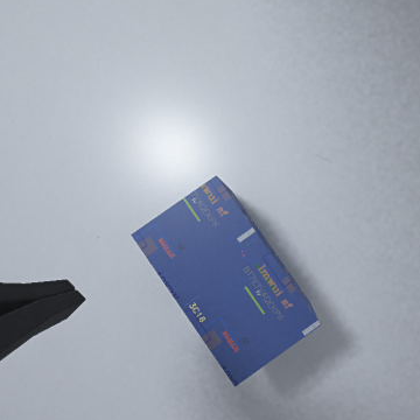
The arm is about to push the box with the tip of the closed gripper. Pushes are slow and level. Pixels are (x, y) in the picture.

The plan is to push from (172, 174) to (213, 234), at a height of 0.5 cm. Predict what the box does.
It slides along with almost no turn.
